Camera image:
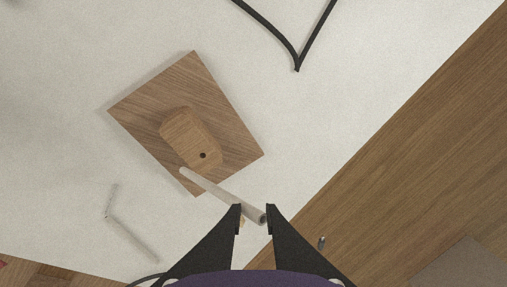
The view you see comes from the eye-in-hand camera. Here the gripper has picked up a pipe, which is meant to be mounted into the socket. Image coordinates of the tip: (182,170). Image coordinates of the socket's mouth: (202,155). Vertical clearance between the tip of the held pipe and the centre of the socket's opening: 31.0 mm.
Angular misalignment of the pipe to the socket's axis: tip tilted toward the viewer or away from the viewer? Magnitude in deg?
Away, 22°

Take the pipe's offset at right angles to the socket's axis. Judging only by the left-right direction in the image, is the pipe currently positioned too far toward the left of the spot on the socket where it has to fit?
Yes

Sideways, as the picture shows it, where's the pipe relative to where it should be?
Too far left

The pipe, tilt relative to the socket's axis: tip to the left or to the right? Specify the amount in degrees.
Left, 23°

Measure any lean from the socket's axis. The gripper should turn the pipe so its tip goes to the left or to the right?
So the tip goes to the right.

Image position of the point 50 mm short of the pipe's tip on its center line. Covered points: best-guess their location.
(205,183)

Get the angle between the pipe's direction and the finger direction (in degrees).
37°

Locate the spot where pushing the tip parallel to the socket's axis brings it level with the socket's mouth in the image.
(186,154)

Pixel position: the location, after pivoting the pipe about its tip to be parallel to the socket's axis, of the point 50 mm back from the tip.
(175,206)
